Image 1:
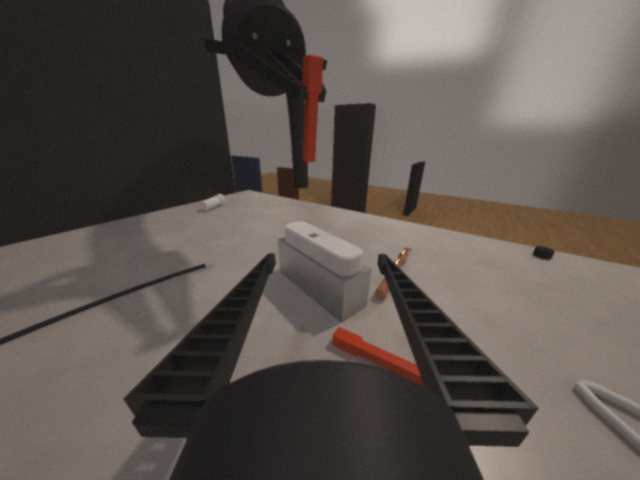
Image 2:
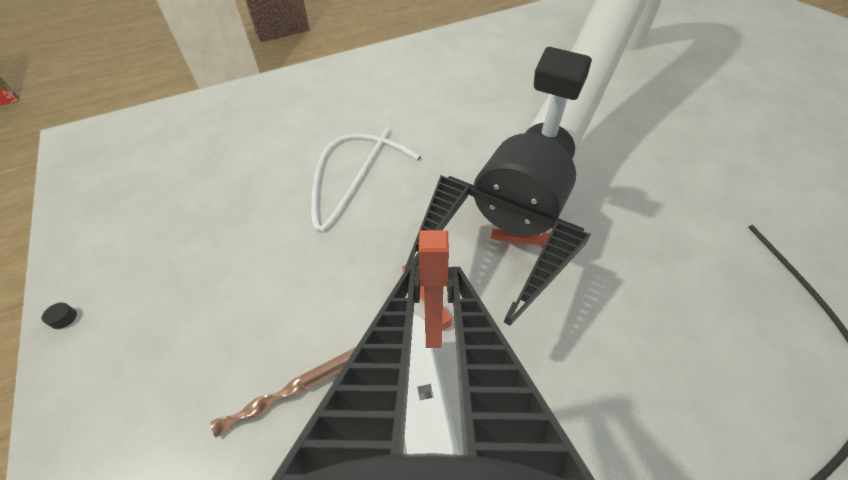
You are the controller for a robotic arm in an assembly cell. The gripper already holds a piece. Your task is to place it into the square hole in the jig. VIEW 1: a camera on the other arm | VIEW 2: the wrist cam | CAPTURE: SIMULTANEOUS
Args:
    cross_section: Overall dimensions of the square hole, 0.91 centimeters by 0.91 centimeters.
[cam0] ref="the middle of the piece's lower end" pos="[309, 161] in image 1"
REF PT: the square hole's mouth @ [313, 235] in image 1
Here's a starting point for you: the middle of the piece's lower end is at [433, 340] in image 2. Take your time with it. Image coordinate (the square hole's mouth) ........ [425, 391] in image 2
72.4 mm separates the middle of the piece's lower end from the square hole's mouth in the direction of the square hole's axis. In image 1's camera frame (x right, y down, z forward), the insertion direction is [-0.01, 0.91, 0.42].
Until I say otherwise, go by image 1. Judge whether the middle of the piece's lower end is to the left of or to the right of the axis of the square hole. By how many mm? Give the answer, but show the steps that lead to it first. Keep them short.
Leading end at [309, 161], square hole at [313, 235]
Gap along the axis ≈ 72.4 mm
Pushed straight in, it lands at [309, 236]
Its miss has a component of 3.6 px left
Scale that way ≈ 0.98 px/mm
Offset = 3.6 / 0.98 = 3.7 mm
So: Left, 3.7 mm

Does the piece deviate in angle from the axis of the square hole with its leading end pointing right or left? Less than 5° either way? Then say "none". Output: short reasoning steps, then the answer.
Leading end at [309, 161]
50 mm back along its center line: [311, 94]
If it were straight, that would be at [308, 94]
The difference has a component of 2.8 px right
At about 1.28 px/mm, that's 2.8 / 1.28 = 2.2 mm
Its top leans asin(2.2 / 50) = 3° that way, so its leading end points left
So: none

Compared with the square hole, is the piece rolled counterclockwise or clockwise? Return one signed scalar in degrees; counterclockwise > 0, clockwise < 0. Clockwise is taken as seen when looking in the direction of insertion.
-12

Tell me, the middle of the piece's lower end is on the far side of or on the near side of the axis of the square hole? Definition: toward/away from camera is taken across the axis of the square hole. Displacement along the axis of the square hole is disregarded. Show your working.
Image 1: leading end at [309, 161], square hole at [313, 235]
Image 2: leading end at [433, 340], square hole at [425, 391]
Let g be the gap along the axis, d the offset away from image 1's camera, and s the offset to the right in image 1
s ≈ -3.7 mm
In image 1 it looks 64.9 mm out along the axis: 0.92 g + 0.4 d = 64.9
In image 2 it looks 24.0 mm out along the axis: 0.32 g - 0.84 d + 0.45 s = 24.0
Solving: g = 71.9 mm, d = -3.2 mm
So: Near side

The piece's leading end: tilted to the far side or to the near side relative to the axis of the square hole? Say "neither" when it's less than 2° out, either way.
Far side

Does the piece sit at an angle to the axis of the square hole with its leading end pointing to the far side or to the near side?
Far side
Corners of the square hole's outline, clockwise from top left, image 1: [307, 234], [313, 232], [319, 235], [312, 237]
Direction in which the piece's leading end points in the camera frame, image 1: [-0.06, 0.87, 0.49]
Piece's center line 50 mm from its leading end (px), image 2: [433, 278]
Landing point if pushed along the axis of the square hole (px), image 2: [432, 389]
